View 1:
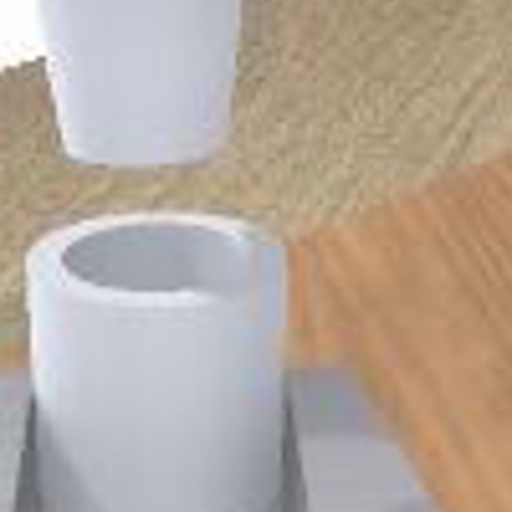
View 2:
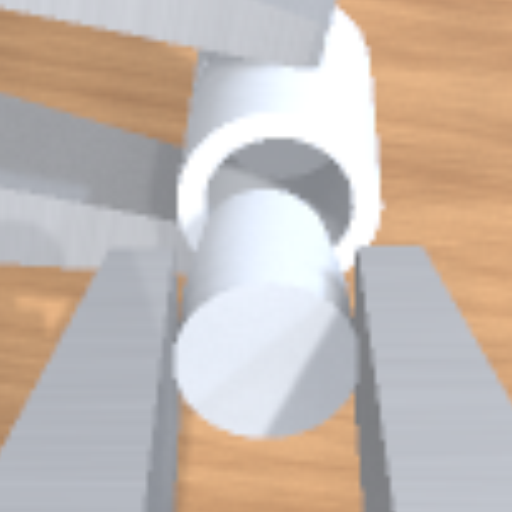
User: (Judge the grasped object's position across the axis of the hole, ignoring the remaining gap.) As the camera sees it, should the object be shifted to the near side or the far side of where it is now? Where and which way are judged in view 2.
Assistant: the far side
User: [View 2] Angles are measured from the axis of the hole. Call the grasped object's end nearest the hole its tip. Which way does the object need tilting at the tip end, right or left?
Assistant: Right
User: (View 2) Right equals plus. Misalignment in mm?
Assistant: -1.7 mm
